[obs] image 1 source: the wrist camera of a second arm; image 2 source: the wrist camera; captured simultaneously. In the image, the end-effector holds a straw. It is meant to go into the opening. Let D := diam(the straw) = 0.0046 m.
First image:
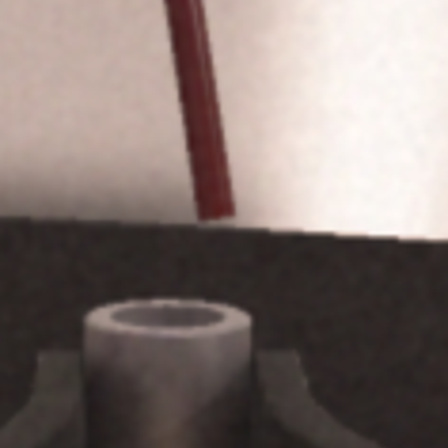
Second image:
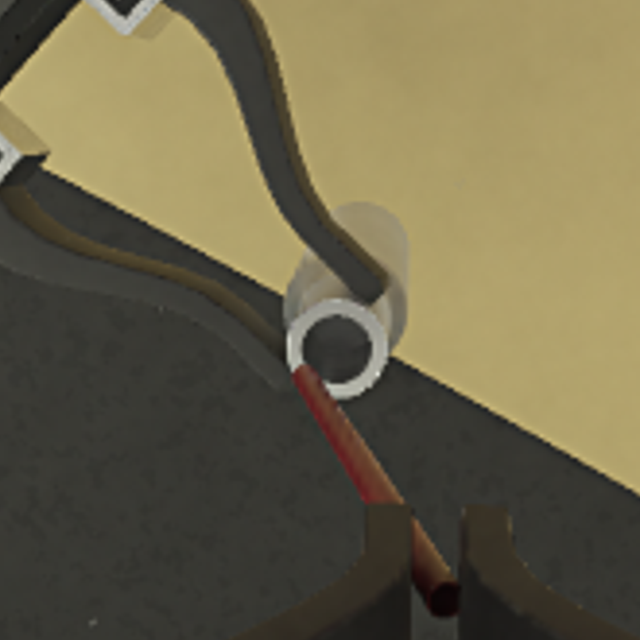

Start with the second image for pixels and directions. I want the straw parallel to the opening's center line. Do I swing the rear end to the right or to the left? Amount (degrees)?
12° left

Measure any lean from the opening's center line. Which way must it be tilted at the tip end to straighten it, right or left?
right

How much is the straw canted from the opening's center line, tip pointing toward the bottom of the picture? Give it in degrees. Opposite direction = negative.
1

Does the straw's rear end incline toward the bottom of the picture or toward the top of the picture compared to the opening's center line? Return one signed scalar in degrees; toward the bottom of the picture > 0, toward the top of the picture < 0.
-1

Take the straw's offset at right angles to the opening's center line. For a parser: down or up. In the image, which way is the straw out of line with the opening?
down

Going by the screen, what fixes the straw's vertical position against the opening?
Bring it higher
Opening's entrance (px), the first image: [168, 316]
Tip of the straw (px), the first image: [217, 219]
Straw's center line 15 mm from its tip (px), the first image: [197, 91]
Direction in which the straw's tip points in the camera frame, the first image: [0.15, 0.98, 0.13]
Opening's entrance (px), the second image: [336, 349]
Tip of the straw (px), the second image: [304, 376]
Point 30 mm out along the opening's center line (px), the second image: [328, 386]
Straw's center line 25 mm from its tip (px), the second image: [324, 407]
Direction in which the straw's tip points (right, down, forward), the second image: [-0.23, -0.35, 0.91]
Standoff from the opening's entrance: 11.9 mm
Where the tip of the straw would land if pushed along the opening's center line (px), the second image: [308, 362]
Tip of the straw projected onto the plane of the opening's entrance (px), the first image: [216, 320]

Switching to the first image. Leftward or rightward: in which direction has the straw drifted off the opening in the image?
Rightward
